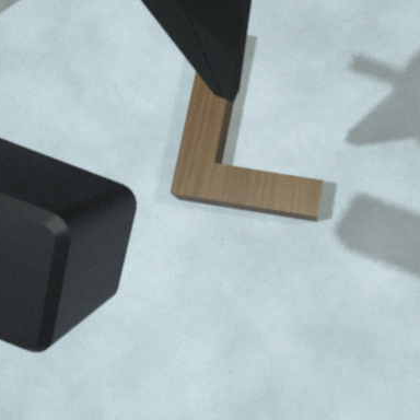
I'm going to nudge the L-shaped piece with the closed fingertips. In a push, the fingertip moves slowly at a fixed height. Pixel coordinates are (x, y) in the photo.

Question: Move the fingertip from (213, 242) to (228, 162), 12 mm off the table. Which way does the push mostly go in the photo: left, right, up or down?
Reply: up

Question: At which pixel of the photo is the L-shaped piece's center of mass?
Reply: (230, 143)

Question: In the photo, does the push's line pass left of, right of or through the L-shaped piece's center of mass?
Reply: Through it

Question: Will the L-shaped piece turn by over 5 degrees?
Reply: No
